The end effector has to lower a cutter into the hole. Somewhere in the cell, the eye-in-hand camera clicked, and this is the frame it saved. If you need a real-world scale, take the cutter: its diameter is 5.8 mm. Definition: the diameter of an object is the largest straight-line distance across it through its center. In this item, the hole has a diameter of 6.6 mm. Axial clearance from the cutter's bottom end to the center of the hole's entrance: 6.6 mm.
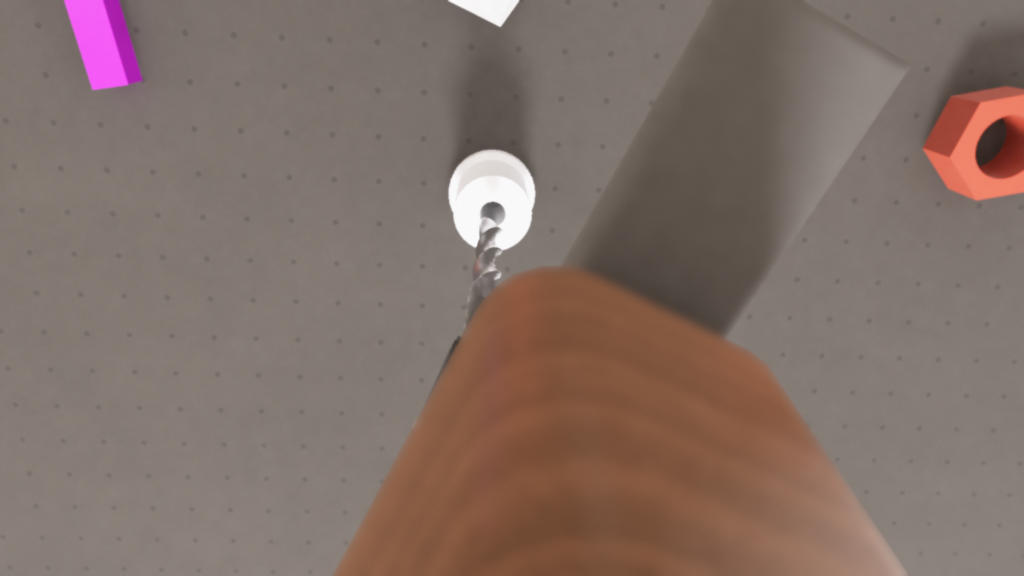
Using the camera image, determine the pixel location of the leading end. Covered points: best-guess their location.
(491, 226)
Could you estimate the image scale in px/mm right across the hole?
4.0
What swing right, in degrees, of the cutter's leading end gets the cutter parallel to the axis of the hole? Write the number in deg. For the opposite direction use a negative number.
-2
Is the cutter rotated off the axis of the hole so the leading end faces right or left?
right
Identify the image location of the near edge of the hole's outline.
(492, 201)
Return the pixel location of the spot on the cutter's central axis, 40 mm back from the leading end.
(485, 286)
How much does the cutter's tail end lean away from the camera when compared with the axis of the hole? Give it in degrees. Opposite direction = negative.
+1
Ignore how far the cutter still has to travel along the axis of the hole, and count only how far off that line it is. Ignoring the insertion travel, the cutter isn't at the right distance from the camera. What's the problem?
It's too far from the camera.
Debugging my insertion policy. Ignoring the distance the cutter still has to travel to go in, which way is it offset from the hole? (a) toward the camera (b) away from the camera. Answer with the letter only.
b
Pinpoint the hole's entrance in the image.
(492, 214)
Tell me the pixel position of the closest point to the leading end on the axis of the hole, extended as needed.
(492, 221)
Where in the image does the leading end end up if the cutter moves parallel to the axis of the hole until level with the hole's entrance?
(491, 219)
